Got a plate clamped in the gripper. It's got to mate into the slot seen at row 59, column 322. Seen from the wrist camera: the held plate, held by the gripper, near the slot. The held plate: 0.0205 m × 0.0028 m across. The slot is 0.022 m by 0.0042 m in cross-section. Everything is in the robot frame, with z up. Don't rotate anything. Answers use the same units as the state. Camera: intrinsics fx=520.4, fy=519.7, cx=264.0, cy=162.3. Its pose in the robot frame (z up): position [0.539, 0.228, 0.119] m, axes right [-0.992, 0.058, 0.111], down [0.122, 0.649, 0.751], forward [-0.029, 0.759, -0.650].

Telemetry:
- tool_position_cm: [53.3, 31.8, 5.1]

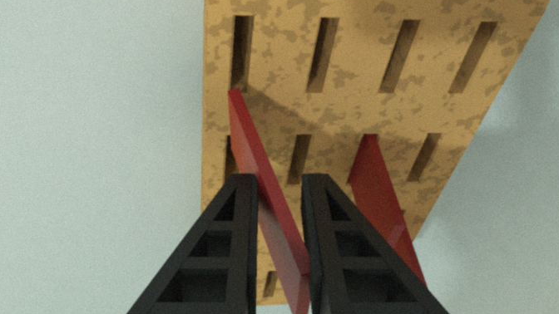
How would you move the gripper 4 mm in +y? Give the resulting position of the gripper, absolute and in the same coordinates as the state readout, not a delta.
[53.3, 32.2, 5.1]

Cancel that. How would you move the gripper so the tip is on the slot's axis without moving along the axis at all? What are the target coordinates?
[51.1, 30.6, 5.1]
